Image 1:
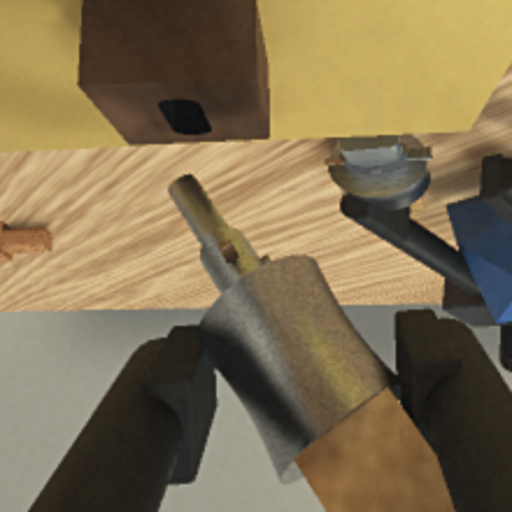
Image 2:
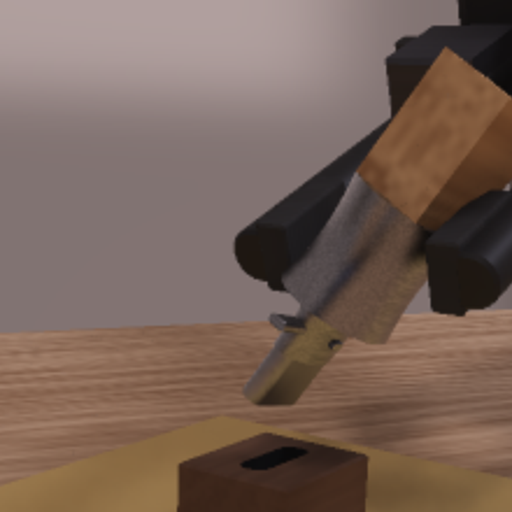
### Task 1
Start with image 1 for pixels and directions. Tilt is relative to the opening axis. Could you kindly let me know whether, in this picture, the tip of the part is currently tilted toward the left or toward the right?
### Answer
The tip is tilted toward the left.
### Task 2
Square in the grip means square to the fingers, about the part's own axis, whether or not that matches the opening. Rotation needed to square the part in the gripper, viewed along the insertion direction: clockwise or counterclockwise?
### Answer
Clockwise
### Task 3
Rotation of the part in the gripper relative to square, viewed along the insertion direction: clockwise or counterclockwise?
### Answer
Counterclockwise
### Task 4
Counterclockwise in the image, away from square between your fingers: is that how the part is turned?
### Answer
Yes
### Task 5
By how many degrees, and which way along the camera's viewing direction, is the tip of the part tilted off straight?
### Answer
19.0° away from the camera
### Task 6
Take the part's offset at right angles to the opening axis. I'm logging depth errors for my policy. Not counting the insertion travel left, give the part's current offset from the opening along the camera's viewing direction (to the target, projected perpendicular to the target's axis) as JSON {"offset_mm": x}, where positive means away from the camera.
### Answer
{"offset_mm": 3.1}
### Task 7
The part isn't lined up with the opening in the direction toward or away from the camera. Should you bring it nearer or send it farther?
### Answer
Nearer
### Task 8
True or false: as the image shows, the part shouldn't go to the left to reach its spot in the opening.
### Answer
False
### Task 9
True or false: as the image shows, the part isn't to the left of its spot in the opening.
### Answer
True
